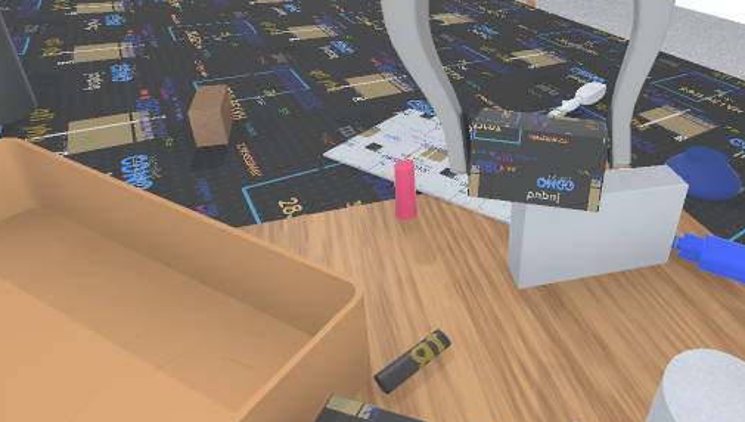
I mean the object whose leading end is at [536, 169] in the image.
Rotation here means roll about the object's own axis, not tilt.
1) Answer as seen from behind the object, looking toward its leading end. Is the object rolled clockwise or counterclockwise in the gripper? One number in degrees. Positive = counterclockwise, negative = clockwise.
10
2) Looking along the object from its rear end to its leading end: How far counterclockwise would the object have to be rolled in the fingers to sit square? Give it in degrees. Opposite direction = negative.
-10
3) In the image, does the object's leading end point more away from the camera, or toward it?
toward
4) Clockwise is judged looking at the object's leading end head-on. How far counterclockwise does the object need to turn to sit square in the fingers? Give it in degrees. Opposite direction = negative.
10
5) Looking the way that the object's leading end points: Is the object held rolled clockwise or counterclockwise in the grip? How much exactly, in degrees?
10° counterclockwise
